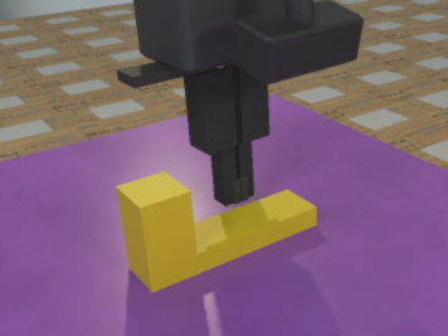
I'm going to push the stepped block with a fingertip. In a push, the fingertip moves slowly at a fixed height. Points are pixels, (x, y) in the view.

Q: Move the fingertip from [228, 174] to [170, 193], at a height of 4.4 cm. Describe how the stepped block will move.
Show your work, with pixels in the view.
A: In the view, it goes mostly left.
The center of mass is at [198, 229]. Projected to the push's height, it's at [194, 186].
The push's line passes through the center of mass.
Pushing left, through the center of mass, slides it with almost no turn.
Answer: It slides along with almost no turn.
